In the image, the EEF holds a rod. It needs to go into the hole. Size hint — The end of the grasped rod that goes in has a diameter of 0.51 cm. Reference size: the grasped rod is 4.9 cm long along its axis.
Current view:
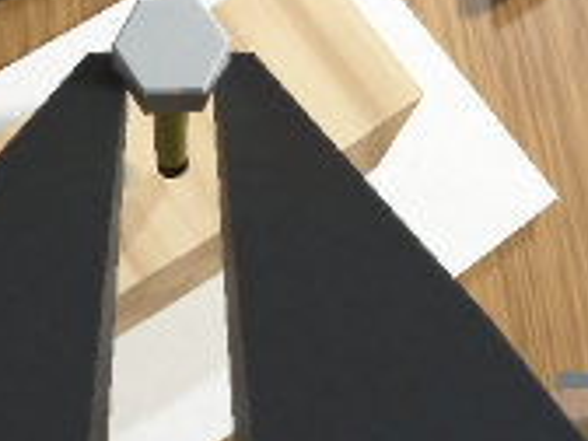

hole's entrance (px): (171, 162)
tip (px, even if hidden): (170, 153)
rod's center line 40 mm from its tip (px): (170, 69)
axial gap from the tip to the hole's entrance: 5.3 mm
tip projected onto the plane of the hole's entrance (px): (170, 162)
